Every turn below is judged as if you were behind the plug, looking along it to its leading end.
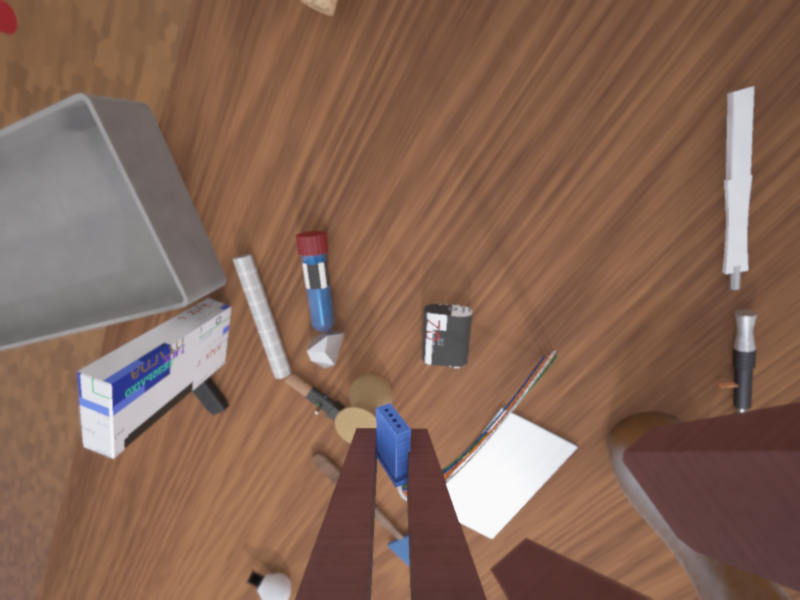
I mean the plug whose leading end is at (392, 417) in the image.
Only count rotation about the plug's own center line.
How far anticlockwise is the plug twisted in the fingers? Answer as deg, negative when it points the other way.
-28
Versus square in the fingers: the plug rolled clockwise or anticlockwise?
clockwise
